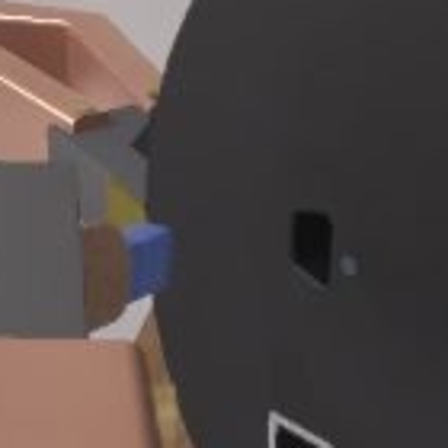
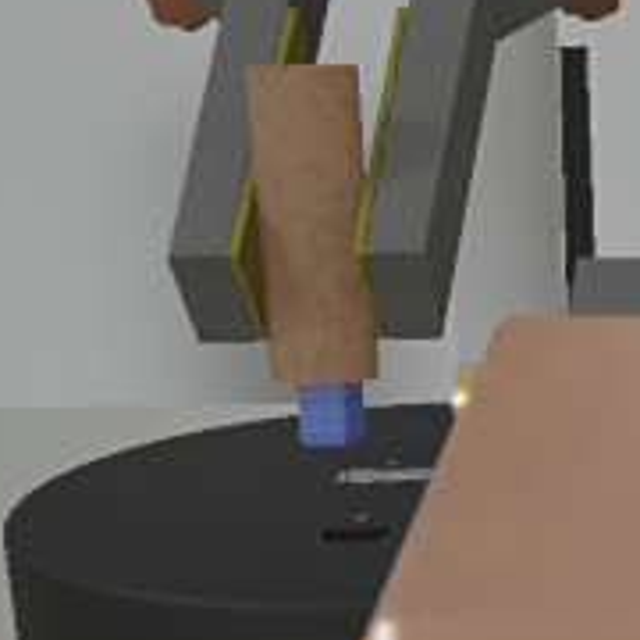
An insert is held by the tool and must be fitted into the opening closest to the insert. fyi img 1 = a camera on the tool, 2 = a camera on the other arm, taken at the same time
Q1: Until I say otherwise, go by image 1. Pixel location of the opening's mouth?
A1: (309,245)
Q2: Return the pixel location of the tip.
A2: (155,250)
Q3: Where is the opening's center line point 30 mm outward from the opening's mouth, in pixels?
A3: (93,336)
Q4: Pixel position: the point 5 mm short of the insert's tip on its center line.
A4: (121,265)
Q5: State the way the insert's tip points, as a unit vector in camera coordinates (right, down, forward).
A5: [0.76, -0.29, 0.58]
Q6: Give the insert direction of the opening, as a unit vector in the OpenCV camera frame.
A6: [0.78, -0.28, 0.56]
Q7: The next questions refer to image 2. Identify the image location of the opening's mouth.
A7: (354,534)
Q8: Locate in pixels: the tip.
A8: (330,440)
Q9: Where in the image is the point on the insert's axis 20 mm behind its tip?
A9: (316,262)
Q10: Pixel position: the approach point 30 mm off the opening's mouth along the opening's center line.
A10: (335,284)
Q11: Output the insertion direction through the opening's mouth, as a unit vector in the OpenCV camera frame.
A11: [0.02, 0.96, 0.27]
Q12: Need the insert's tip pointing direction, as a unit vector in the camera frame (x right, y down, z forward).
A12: [0.03, 0.97, 0.23]
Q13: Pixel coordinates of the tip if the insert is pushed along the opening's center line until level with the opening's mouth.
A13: (339,556)
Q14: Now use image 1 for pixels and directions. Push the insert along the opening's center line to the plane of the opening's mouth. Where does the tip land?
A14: (248,214)
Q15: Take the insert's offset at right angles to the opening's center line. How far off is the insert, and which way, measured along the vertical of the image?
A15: 6 mm toward the top
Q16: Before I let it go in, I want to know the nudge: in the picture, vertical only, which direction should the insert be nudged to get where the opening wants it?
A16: Down
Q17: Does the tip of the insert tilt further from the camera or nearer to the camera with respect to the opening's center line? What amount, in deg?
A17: 2° further
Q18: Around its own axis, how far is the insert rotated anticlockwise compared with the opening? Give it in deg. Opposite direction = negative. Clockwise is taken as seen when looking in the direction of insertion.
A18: -7
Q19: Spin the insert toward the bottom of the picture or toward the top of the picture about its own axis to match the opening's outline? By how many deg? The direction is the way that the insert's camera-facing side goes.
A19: 7° up
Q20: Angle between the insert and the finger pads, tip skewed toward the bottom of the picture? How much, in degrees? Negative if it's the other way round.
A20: 0
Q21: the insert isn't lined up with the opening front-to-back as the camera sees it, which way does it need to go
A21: forward, toward the camera
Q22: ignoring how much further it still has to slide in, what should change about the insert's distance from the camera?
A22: make it closer
